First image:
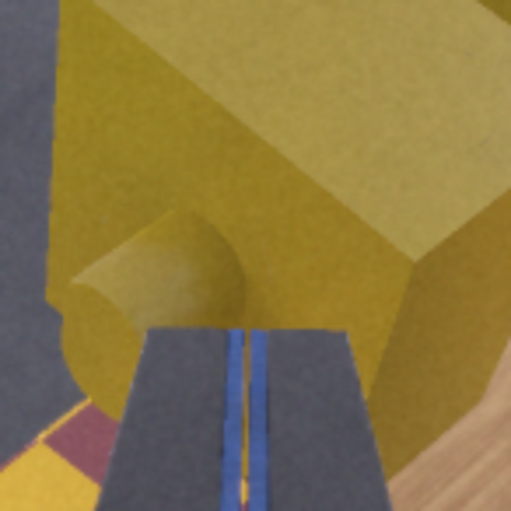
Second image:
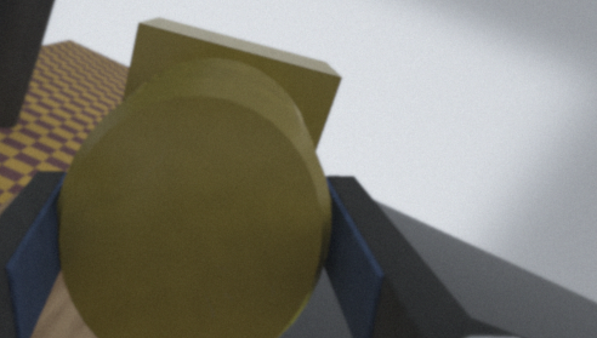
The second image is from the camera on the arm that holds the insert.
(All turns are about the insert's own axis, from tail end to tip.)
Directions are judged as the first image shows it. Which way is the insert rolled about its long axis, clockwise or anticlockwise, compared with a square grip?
anticlockwise

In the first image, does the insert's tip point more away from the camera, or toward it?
toward
